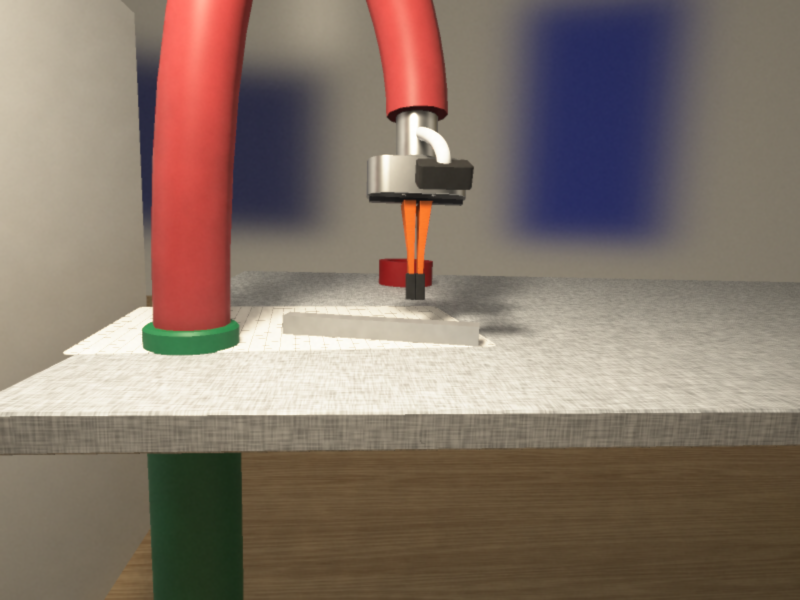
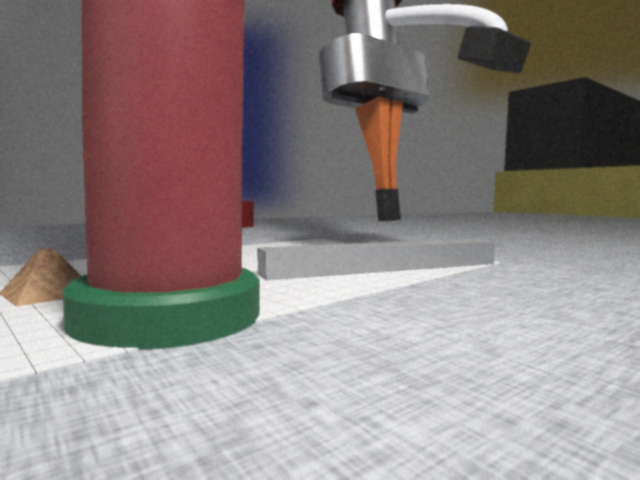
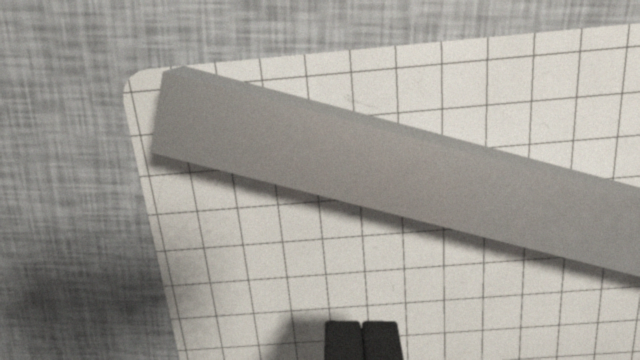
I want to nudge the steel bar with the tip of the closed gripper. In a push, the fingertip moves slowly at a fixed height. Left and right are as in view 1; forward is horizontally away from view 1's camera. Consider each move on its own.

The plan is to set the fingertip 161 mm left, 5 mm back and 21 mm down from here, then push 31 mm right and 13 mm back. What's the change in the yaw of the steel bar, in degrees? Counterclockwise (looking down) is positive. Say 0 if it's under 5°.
0

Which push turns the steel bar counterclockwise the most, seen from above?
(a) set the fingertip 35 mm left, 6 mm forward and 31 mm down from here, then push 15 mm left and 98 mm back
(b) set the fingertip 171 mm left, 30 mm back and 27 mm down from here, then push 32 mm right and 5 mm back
(a)

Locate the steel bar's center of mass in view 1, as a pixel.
(380, 328)

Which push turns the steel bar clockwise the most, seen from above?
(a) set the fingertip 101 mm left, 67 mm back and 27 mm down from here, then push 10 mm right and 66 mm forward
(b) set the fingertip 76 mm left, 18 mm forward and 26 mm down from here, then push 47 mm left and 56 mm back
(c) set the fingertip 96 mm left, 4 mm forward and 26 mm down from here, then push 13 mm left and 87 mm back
(a)
